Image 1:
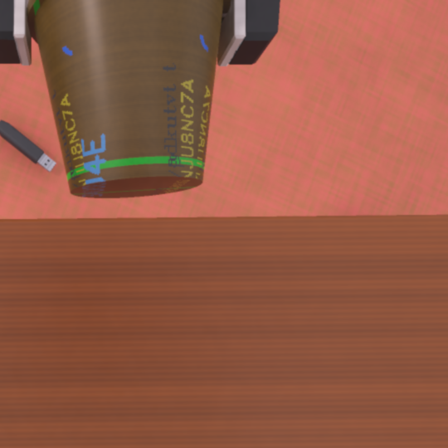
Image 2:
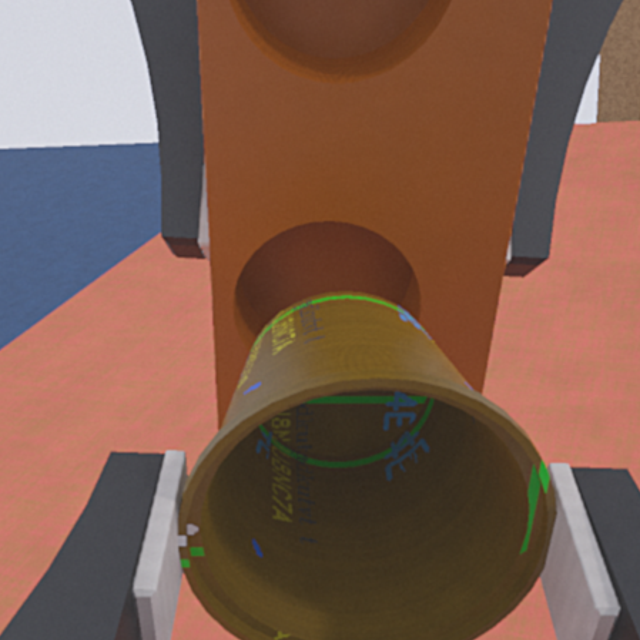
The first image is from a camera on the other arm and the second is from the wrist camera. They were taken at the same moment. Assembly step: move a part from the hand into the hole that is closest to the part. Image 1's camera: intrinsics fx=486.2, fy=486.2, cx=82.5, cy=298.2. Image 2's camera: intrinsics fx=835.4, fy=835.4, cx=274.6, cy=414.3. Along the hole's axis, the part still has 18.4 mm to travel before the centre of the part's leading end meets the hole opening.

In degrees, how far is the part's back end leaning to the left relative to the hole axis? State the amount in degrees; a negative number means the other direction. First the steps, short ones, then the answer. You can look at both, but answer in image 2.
Leading end at [340, 379]
30 mm back along its center line: [359, 503]
If it were straight, that would be at [346, 515]
The difference has a component of 13.4 px to the right
At about 8.33 px/mm, that's 13.4 / 8.33 = 1.6 mm
Its back end leans asin(1.6 / 30) = 3° that way, so its leading end points to the left
Answer: -3
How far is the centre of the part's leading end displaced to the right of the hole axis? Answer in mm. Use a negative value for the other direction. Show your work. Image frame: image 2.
Leading end at [340, 379], hole at [326, 309]
Gap along the axis ≈ 18.4 mm
Pushed straight in, it lands at [337, 319]
Its miss has a component of 11.0 px to the right
Scale that way ≈ 5.99 px/mm
Offset = 11.0 / 5.99 = 1.8 mm
Answer: +1.8
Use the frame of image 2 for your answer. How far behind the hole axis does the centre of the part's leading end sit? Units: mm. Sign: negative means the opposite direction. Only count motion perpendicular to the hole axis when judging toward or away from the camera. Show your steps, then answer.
Image 2: leading end at [340, 379], hole at [326, 309]
Image 1: leading end at [135, 188], hole at [146, 272]
Let g be the gap along the axis, d the offset away from image 2's camera, and s the offset to the right in image 2
s ≈ 1.8 mm
In image 2 it looks 10.5 mm out along the axis: 0.48 g + 0.88 d - 0.01 s = 10.5
In image 1 it looks 18.3 mm out along the axis: 1.0 g - 0.05 d + 0.01 s = 18.3
Solving: g = 18.4 mm, d = 1.9 mm
Answer: +1.9
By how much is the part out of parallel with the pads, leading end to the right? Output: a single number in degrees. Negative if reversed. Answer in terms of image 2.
-4
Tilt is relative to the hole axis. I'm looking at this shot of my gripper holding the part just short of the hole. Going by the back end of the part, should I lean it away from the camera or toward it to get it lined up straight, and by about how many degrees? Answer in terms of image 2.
Away from the camera, 4°
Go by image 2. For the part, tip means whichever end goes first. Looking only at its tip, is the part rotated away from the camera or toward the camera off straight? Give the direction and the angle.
Away from the camera, 4°
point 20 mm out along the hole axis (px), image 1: [145, 179]
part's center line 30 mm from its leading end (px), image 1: [128, 46]
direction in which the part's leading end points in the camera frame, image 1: [0.06, 1.00, 0.07]
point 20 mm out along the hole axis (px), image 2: [328, 375]
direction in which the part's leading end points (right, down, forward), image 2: [-0.01, -0.53, 0.85]
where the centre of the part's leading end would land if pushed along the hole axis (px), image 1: [136, 272]
